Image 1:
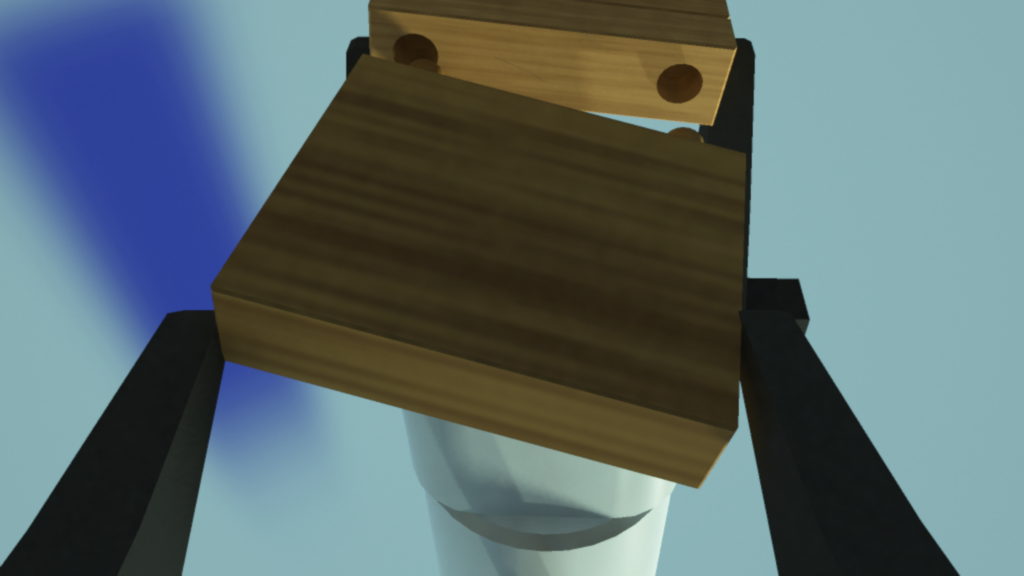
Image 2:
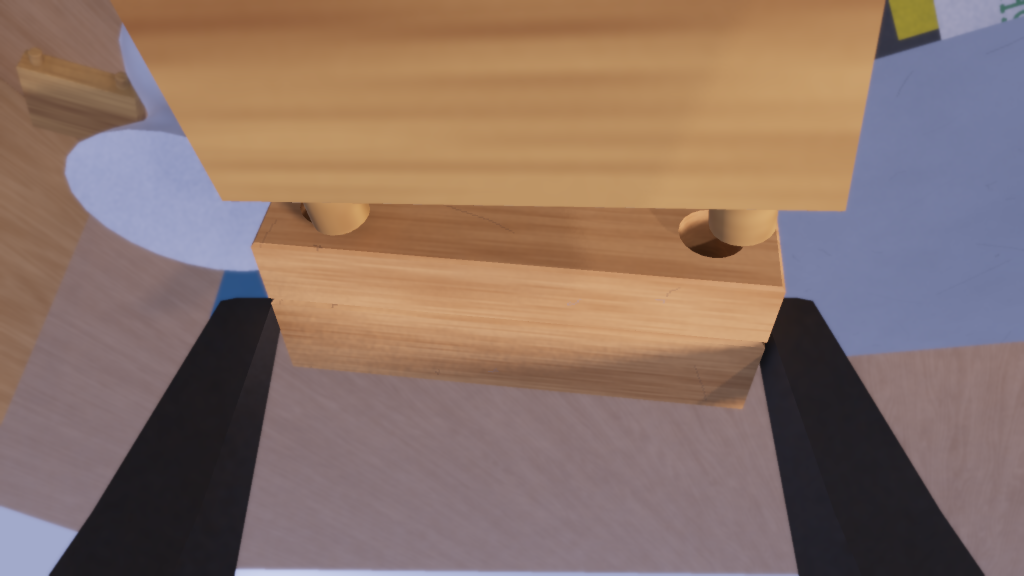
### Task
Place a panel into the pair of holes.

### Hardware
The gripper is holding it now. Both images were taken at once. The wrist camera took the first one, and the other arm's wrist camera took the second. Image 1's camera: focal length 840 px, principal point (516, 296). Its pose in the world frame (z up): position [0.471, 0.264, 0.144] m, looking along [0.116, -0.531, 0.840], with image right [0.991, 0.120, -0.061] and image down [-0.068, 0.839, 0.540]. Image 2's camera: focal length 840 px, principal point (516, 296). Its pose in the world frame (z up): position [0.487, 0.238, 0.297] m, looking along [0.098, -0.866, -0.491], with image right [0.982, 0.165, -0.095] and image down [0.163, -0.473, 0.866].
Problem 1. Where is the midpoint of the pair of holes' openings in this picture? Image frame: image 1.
(548, 69)
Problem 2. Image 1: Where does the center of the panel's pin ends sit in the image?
(554, 108)
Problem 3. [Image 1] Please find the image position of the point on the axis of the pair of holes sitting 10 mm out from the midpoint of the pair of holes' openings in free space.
(546, 103)
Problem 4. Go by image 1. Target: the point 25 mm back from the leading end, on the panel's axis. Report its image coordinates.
(525, 200)
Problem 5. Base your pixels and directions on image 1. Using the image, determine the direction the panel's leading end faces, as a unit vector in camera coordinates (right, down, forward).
[0.20, -0.70, 0.69]
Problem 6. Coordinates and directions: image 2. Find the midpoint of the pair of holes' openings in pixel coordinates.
(519, 218)
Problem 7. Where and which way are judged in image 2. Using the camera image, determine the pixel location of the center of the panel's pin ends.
(531, 222)
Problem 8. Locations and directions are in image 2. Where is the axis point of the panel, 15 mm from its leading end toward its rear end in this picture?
(509, 109)
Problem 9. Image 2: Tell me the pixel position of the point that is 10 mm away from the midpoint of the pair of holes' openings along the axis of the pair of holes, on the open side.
(519, 151)
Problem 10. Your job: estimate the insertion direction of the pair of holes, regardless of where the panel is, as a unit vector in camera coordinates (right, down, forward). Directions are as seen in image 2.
[0.00, 0.64, 0.76]
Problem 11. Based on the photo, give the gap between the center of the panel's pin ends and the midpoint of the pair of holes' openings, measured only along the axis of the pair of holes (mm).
4.2
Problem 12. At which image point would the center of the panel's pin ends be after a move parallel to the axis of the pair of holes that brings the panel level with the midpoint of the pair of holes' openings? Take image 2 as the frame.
(530, 248)
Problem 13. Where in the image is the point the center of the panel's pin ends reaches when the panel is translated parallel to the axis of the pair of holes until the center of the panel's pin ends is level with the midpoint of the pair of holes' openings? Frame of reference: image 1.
(555, 94)
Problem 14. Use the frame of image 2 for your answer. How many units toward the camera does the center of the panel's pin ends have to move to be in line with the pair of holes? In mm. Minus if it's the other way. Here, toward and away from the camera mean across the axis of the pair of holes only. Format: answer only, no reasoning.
-4.9
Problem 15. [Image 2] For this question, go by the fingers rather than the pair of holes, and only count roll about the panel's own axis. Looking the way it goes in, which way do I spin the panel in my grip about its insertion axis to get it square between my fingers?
Counterclockwise
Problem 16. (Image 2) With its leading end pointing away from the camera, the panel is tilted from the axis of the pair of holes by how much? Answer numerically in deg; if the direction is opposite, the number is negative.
-1
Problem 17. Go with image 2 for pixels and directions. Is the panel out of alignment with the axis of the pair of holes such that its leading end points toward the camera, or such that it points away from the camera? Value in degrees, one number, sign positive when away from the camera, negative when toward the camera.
-1
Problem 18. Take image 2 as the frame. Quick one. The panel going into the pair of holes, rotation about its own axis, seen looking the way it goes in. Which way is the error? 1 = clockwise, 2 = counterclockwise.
1
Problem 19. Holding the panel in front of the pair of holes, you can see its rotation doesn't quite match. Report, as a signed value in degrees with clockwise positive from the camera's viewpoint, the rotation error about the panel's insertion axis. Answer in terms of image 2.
+4 degrees
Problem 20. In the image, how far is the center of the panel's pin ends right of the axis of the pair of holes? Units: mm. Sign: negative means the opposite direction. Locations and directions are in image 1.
1.5
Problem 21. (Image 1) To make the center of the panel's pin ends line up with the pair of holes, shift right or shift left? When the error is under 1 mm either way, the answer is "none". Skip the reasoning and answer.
left
